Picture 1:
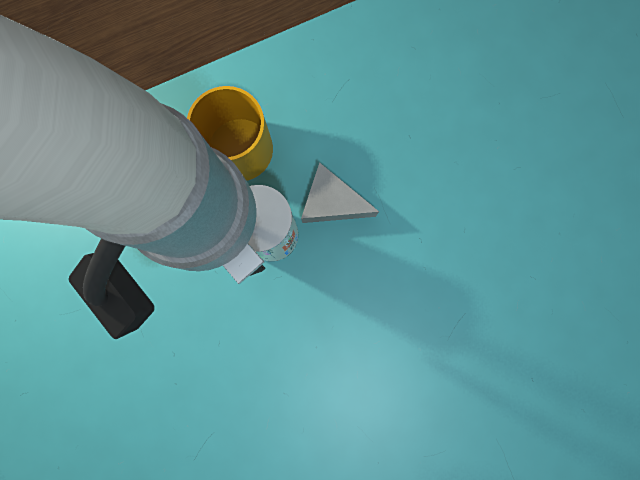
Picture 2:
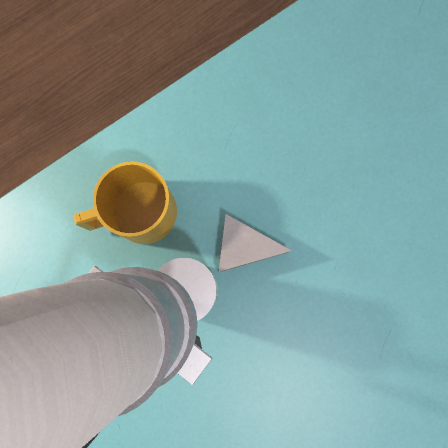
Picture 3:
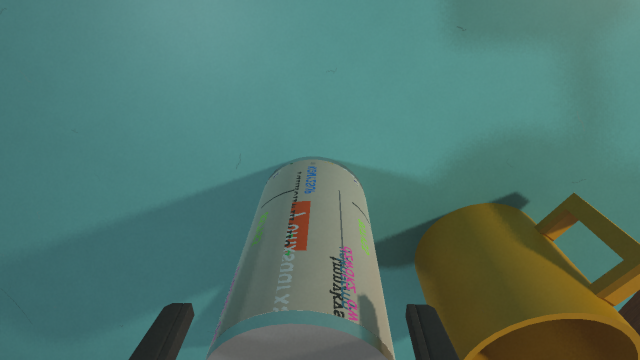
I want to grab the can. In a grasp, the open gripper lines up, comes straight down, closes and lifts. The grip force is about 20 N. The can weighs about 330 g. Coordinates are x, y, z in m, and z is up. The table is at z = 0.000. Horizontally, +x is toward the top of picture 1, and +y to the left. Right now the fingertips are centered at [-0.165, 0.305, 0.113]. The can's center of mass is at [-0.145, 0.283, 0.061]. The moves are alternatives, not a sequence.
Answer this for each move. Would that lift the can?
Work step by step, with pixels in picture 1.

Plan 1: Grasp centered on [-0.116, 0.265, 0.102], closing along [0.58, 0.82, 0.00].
Open fingertips: [251, 175] and [304, 212]
Their height above the table: 0.102 m
Way in: clear.
The fingers overlap it by 0.020 m from their tips.
They meet a corner or a slope.
That's too steep for friction to hold.
Answer: No

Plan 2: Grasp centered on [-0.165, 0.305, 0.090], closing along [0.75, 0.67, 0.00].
Open fingertips: [219, 218] and [261, 265]
Their height above the table: 0.090 m
Way in: clear.
The fingers overlap it by 0.032 m from their tips.
They meet a corner or a slope.
That's too steep for friction to hold.
Answer: No
